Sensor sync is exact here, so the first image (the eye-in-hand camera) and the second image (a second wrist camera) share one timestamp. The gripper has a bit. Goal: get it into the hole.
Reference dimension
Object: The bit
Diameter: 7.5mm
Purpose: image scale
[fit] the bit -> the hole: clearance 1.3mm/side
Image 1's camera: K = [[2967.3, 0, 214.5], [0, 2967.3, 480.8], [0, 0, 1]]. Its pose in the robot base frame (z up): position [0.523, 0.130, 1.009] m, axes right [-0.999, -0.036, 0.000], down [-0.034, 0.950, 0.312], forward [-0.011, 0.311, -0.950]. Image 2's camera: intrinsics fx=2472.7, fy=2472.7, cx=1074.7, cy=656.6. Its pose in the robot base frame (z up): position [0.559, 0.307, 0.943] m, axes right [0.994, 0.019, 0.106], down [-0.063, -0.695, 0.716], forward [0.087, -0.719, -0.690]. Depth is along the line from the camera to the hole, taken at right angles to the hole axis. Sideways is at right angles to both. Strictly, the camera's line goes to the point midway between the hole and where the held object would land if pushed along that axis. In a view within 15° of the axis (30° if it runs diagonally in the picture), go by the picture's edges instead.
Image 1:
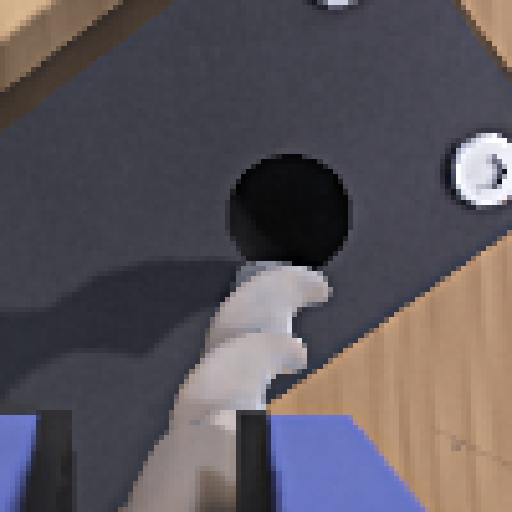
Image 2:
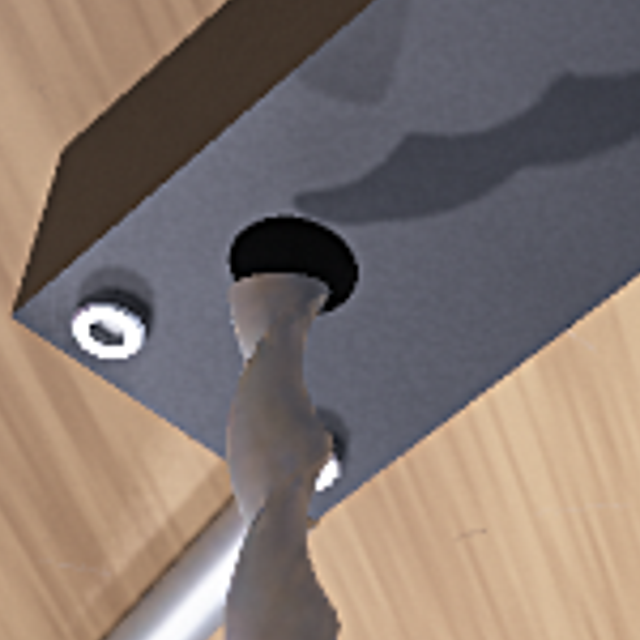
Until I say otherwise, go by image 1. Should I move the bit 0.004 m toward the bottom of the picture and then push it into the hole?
Not yet. That move goes the wrong way. Swing the bit's rear end 7° to the right, pivoting on its leading end. Shift the bit 0.004 m toward the top of the picture. Then slide it straight in.
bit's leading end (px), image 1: x=282, y=284
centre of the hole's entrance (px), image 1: x=289, y=215
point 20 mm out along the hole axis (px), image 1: x=295, y=276
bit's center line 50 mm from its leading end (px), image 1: x=204, y=480
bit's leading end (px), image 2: x=279, y=290
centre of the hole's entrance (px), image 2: x=293, y=267
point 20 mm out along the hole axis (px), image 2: x=264, y=428
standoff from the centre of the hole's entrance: 0.008 m
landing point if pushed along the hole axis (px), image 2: x=290, y=229
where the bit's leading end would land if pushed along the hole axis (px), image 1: x=280, y=259
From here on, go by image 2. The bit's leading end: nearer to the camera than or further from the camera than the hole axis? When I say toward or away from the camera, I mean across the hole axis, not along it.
nearer
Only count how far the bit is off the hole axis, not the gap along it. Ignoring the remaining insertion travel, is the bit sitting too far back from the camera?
No.
